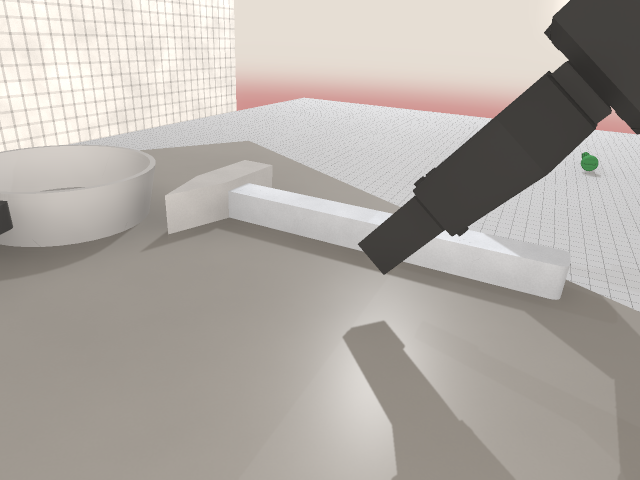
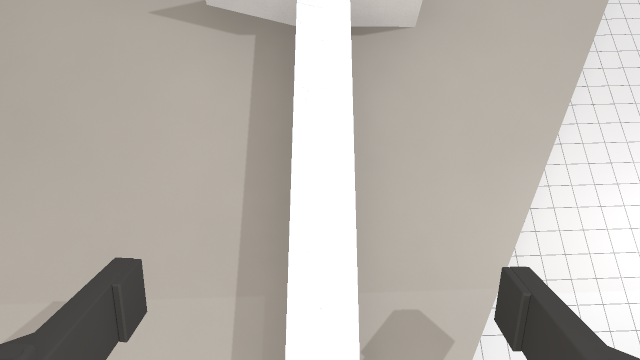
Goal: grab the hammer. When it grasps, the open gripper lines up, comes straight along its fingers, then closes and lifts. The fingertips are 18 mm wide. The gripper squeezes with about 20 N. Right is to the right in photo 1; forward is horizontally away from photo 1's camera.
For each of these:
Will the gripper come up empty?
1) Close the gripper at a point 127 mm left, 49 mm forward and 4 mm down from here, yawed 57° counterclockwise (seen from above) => No
